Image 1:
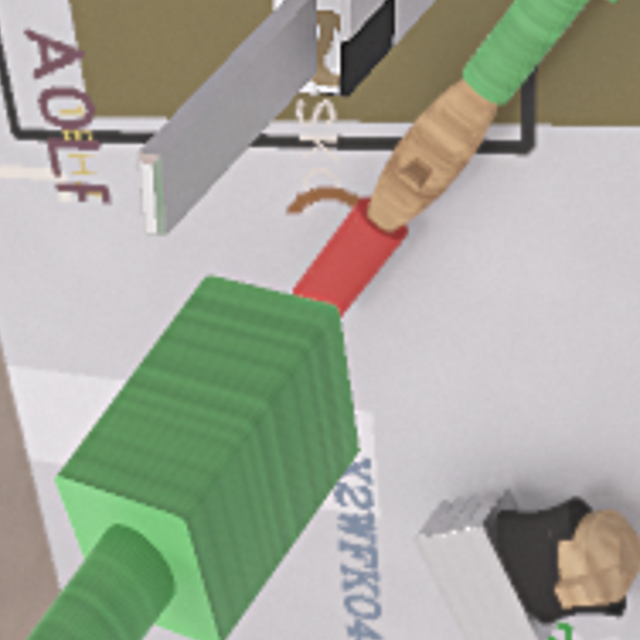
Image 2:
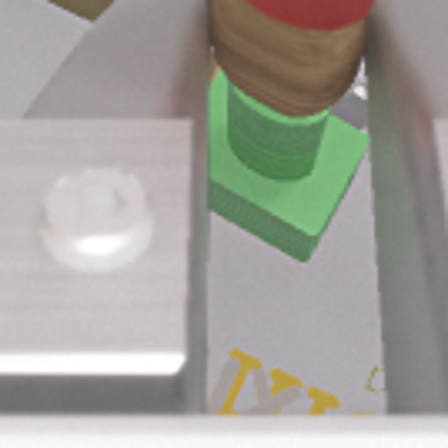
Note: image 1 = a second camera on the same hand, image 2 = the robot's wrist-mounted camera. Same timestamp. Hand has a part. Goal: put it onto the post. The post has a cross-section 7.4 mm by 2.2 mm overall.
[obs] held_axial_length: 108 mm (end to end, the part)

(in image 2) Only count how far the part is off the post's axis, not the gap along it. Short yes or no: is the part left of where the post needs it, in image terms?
Yes

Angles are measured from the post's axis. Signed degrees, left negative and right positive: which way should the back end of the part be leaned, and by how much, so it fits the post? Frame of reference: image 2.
+8.9°

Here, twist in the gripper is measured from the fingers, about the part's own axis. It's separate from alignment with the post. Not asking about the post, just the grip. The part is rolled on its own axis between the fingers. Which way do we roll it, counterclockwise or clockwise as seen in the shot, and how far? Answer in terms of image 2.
Counterclockwise, 29.7°

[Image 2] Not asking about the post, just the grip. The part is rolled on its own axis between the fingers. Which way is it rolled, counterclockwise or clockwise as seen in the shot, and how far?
Clockwise, 29.7°

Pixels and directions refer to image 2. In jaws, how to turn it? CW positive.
-29.7°

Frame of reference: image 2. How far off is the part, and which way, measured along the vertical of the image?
10 mm toward the bottom

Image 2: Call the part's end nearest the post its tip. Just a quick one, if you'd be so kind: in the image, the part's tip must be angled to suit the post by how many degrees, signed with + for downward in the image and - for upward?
-10.8°

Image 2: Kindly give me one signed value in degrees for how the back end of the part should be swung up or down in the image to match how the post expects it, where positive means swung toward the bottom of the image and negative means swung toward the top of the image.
+10.8°
